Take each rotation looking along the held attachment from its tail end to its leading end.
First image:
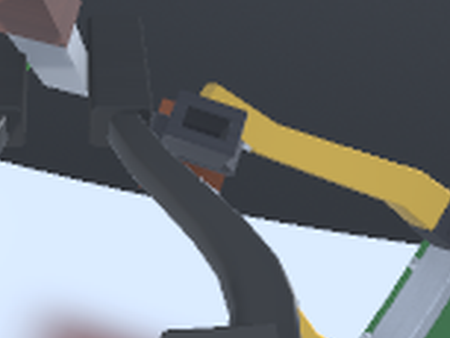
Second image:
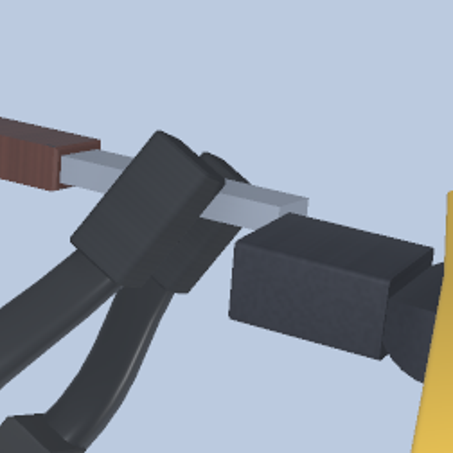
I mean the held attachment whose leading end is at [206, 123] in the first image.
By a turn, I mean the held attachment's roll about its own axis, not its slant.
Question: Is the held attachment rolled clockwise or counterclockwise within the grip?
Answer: Clockwise

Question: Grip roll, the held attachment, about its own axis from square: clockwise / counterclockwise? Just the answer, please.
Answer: Clockwise
